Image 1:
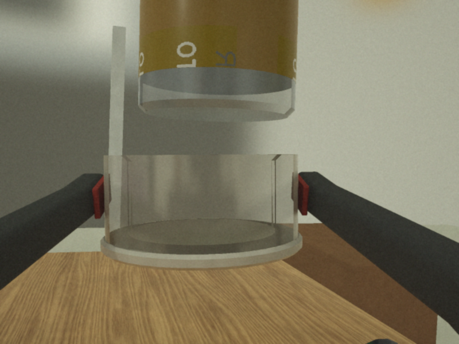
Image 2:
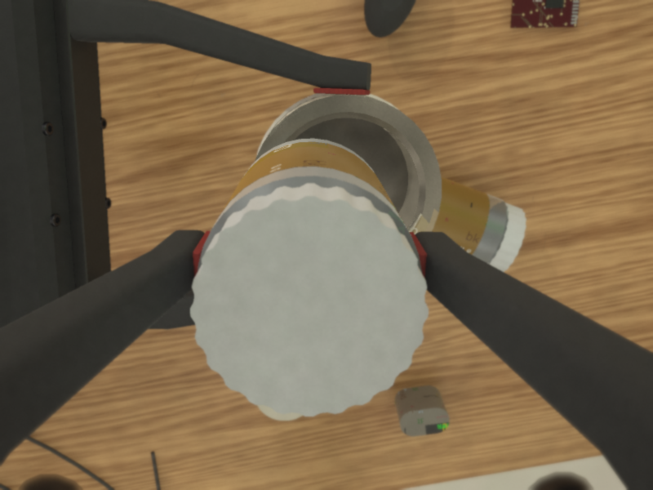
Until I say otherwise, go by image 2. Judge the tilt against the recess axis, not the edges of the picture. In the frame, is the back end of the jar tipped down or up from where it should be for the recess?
down

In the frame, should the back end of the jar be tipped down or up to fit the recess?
up

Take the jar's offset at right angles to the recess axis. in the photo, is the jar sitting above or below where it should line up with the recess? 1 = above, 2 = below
2

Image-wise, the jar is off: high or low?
Low

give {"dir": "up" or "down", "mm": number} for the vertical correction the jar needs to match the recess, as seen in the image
{"dir": "up", "mm": 4.4}

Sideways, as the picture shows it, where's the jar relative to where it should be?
Too far left

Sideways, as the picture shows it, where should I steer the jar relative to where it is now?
Further right
